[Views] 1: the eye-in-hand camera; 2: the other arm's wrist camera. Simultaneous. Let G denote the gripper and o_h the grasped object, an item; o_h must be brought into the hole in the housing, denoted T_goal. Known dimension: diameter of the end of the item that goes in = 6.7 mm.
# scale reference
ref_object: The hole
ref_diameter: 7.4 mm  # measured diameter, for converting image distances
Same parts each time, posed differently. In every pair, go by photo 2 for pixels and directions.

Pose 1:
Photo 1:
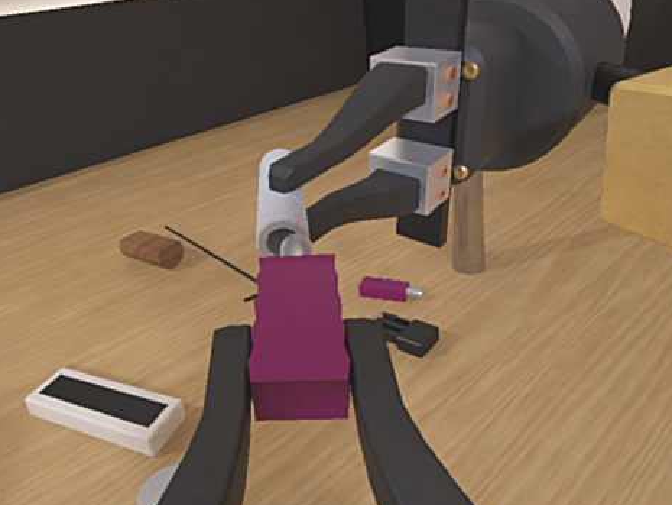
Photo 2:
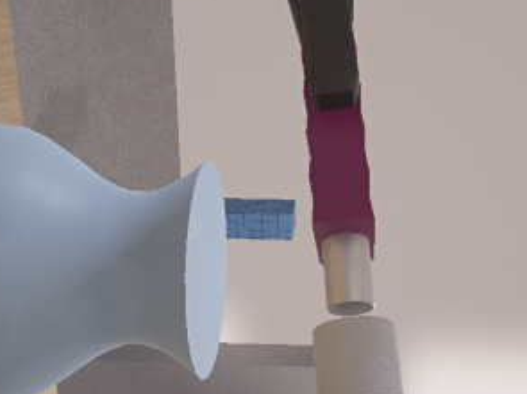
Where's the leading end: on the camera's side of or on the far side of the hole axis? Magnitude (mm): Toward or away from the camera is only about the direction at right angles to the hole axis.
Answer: 2.9 mm to the camera's side

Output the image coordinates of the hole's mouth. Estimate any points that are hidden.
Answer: (353, 327)

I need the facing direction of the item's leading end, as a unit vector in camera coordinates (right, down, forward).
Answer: [0.05, 0.92, -0.38]

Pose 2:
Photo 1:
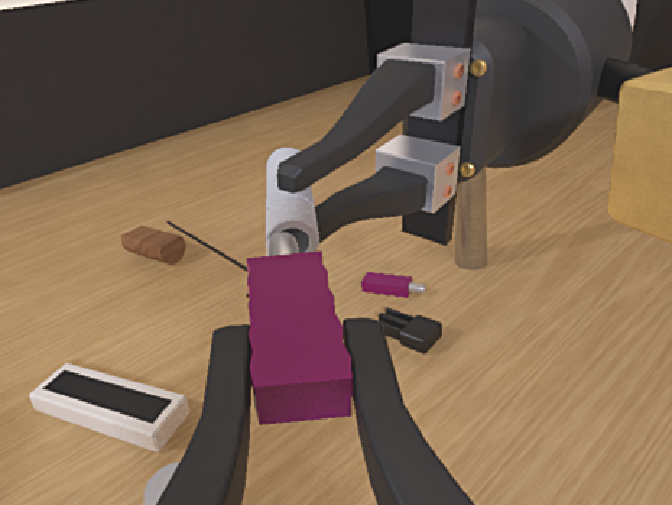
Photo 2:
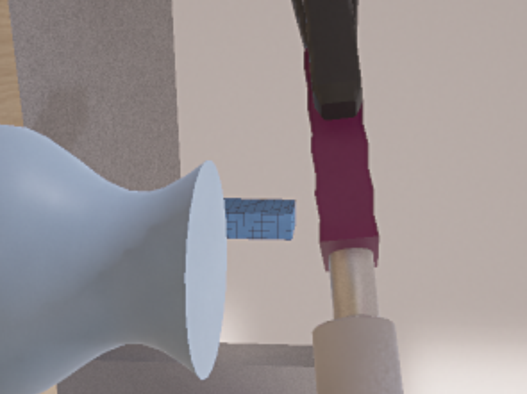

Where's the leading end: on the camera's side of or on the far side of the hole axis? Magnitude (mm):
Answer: 2.4 mm to the far side

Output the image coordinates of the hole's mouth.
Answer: (353, 327)

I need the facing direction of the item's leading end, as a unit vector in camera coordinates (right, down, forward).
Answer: [0.08, 0.95, -0.30]
